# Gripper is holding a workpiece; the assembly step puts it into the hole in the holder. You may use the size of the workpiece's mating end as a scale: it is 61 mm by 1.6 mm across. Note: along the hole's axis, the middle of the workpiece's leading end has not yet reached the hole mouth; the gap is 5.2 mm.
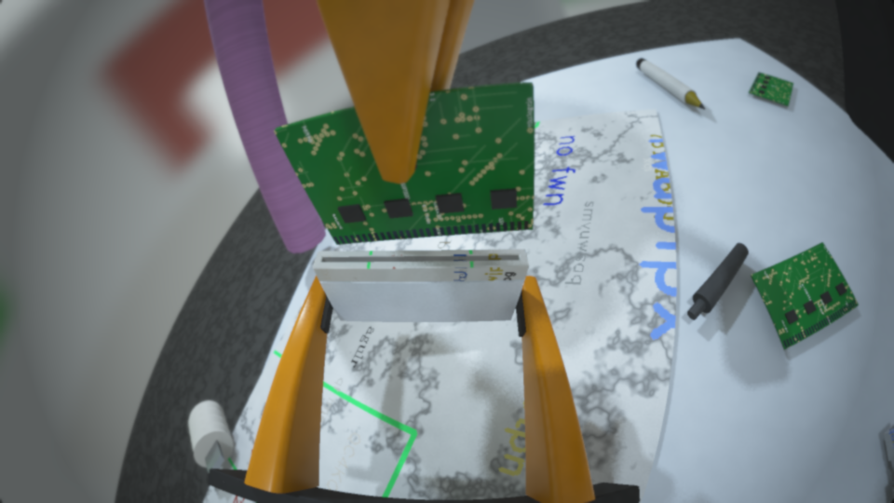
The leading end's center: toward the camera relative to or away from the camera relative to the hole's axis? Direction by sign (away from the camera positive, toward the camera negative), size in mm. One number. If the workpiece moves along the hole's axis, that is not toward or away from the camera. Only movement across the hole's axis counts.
+3.9
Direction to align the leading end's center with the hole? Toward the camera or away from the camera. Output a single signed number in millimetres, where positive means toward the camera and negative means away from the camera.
+3.9
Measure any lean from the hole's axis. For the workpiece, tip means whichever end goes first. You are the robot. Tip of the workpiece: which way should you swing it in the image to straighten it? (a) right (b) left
b
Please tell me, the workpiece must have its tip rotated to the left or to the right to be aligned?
To the left.
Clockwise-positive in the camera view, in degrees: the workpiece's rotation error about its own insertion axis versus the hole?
4°
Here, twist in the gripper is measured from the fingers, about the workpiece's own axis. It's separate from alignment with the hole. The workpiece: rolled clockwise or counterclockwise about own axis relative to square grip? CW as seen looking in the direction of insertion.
counterclockwise
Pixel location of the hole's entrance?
(418, 258)
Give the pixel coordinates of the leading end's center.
(428, 235)
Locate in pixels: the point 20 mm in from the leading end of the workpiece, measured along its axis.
(412, 182)
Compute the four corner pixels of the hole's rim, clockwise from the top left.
(324, 256), (517, 254), (518, 259), (322, 261)
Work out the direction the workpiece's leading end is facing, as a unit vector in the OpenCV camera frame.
[0.16, 0.65, 0.75]
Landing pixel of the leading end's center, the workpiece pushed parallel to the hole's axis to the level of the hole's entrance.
(429, 247)
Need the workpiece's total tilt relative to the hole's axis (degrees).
10°
